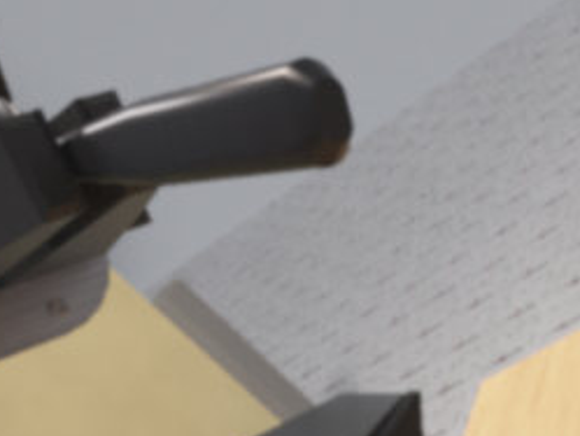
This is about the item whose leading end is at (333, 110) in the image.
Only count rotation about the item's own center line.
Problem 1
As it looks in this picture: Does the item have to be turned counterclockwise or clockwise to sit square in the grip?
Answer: counterclockwise

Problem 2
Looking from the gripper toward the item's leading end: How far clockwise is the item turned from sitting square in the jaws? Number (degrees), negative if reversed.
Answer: -6

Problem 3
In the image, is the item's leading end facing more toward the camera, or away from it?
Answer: toward
